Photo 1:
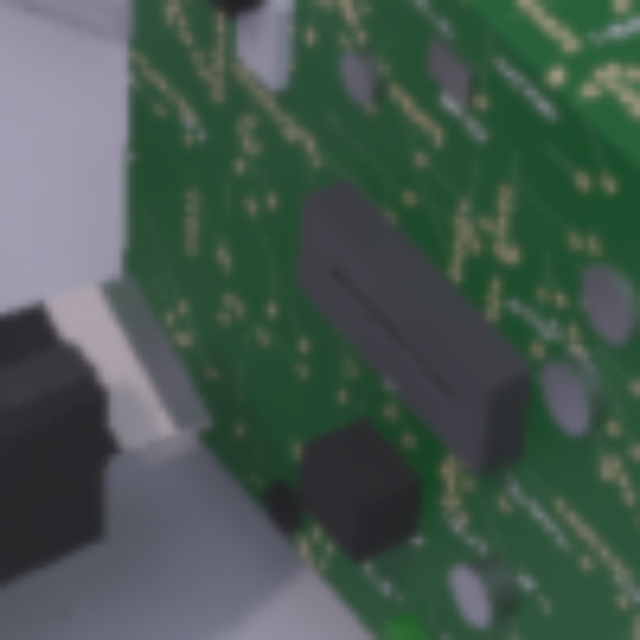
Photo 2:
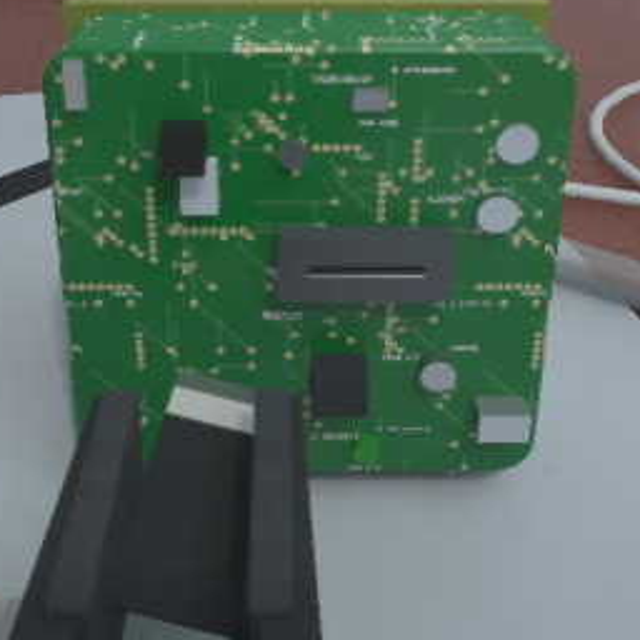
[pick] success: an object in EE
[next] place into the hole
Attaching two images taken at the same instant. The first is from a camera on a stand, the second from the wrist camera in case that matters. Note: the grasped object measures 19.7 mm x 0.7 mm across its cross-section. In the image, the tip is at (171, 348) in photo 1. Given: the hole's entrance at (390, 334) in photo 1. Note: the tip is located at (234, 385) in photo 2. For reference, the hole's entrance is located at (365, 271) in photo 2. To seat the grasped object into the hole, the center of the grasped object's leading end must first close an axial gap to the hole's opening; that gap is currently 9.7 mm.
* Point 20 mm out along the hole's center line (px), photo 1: (216, 408)
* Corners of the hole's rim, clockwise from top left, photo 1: (332, 266), (451, 392), (450, 404), (331, 278)
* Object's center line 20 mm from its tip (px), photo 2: (212, 477)
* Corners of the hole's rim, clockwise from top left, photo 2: (308, 267), (423, 267), (422, 275), (308, 275)
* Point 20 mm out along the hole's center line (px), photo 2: (377, 345)
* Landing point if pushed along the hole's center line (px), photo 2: (237, 348)
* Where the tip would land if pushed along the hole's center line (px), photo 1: (251, 315)
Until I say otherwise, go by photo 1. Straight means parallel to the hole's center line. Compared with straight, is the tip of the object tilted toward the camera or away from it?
The tip is tilted 4° toward the camera.
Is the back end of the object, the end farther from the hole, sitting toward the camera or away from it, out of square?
Away from it
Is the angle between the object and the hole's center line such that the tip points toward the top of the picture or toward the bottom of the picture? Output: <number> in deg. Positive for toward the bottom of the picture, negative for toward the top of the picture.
5
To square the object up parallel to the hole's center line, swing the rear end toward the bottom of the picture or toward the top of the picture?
Down
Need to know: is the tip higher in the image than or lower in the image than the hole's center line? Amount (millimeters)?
7.1 mm higher
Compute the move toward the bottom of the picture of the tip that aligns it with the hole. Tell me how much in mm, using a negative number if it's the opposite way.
7.1
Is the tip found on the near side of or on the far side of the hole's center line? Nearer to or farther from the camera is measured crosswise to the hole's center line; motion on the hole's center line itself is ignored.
Far side
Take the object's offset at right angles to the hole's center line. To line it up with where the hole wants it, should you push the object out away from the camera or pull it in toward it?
Pull in
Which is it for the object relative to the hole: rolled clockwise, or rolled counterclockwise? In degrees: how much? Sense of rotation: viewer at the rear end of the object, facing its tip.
12 degrees clockwise
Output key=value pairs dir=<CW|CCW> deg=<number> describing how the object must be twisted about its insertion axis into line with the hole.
dir=CCW deg=12
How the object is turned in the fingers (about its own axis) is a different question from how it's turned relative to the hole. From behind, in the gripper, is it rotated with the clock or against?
with
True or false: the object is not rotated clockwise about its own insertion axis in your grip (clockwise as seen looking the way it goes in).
False
